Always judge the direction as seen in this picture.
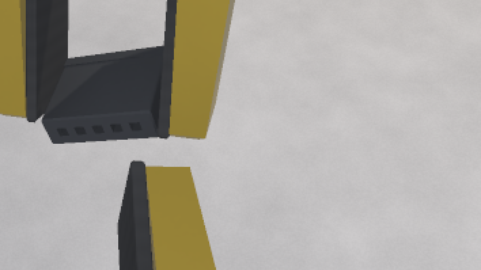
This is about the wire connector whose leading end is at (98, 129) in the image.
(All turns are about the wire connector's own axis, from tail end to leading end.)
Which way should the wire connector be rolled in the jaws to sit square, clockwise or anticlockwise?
clockwise
